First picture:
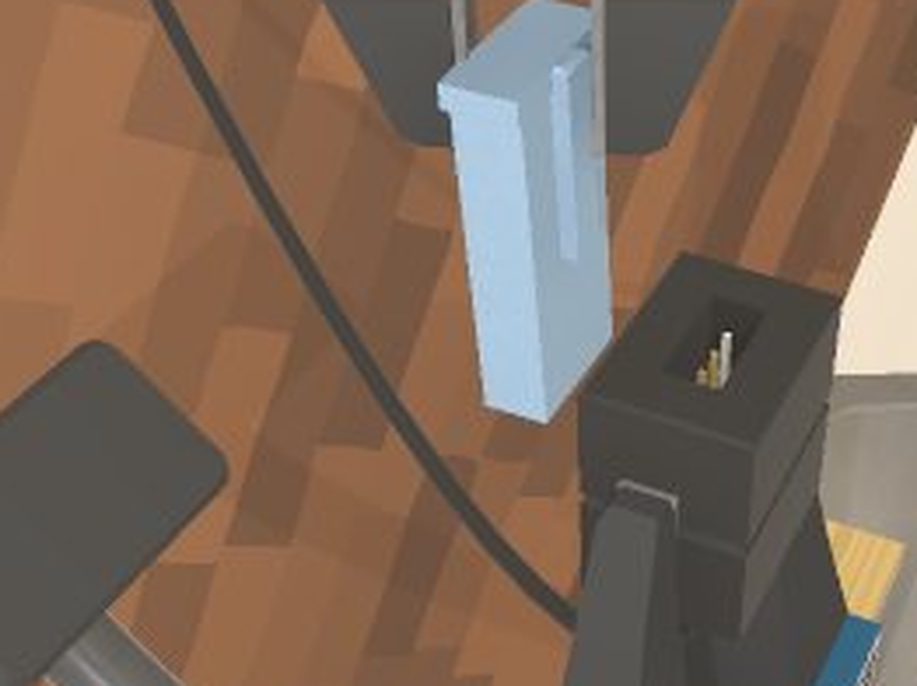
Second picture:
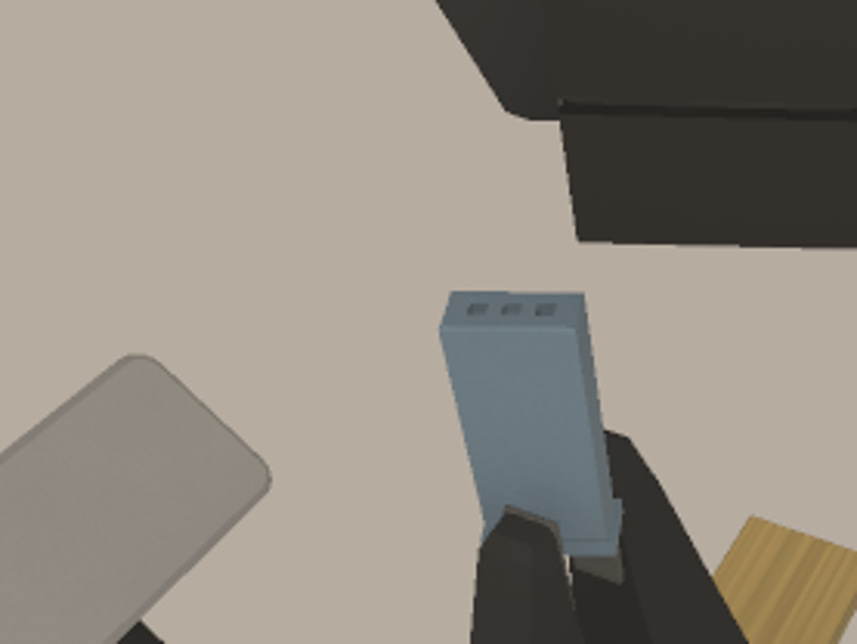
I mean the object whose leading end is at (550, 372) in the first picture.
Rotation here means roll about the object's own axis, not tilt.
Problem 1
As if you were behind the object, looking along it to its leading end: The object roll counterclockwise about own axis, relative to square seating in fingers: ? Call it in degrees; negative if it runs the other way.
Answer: -23.0
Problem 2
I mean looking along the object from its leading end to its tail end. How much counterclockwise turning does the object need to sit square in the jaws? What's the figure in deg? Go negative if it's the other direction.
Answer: -23.0
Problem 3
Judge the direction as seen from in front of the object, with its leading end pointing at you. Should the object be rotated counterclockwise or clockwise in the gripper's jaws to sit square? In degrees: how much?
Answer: clockwise, 23.0 degrees
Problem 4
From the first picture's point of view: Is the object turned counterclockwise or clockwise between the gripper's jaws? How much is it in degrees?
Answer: clockwise, 23.0 degrees
